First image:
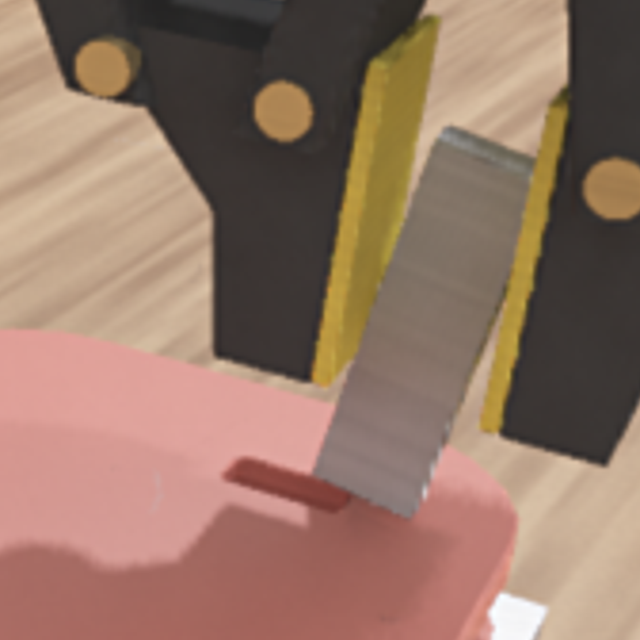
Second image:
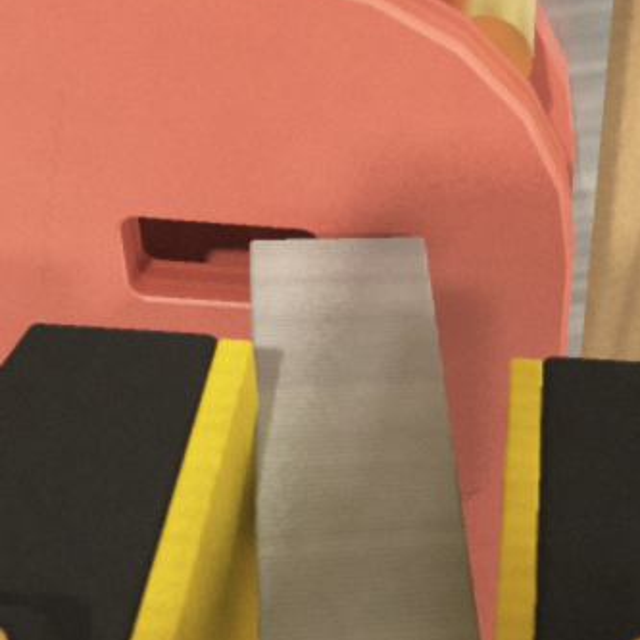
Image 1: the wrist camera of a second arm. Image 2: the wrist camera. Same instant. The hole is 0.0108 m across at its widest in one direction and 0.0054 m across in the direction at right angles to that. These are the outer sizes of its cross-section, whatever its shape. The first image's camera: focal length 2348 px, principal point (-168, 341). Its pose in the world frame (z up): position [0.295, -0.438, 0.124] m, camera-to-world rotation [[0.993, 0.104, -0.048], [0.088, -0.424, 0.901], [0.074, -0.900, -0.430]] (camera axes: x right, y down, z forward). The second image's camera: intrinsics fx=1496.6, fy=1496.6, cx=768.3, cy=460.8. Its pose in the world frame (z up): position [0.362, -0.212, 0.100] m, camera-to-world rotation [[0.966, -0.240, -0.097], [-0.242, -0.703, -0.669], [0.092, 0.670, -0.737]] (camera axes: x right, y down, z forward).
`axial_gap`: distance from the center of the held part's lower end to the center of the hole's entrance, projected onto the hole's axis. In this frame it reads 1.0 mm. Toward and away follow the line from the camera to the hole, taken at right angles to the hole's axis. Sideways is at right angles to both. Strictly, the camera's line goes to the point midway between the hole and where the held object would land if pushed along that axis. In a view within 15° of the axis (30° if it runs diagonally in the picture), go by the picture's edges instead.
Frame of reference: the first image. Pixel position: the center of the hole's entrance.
(287, 483)
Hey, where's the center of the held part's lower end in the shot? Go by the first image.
(366, 488)
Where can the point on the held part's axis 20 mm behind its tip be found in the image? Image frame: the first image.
(440, 298)
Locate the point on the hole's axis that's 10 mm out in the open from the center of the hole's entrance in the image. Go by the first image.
(305, 381)
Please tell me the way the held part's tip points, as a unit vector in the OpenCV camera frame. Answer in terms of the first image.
[-0.18, 0.82, 0.55]
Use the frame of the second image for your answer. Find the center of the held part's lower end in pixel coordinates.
(339, 263)
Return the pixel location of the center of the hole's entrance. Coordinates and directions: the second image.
(222, 265)
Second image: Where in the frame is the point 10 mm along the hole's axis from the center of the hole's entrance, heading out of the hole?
(189, 375)
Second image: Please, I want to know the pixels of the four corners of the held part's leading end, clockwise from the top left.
(248, 236), (424, 233), (423, 288), (254, 293)
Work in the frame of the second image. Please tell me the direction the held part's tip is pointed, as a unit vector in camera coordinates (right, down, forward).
[-0.24, -0.73, 0.65]
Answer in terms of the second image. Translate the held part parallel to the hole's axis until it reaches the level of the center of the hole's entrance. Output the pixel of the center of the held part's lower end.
(341, 253)
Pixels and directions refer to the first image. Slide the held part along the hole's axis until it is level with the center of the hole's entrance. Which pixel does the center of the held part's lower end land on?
(364, 498)
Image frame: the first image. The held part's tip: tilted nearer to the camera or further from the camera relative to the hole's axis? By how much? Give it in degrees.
6 degrees further
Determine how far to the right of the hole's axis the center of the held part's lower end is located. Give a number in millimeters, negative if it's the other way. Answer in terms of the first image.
+6.8
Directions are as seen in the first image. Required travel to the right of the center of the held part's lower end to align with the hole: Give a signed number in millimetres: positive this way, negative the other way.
-6.8
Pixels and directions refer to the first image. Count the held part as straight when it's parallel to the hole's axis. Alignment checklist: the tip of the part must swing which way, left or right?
right
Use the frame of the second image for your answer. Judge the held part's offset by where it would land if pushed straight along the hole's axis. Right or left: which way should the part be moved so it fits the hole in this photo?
left
